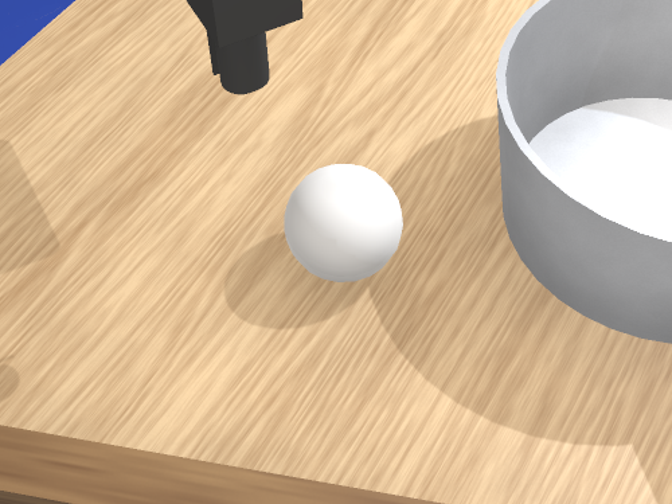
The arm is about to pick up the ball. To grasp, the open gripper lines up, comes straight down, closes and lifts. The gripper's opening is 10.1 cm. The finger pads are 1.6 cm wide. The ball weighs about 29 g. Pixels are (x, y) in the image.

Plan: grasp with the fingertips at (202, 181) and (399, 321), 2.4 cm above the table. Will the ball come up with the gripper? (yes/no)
no
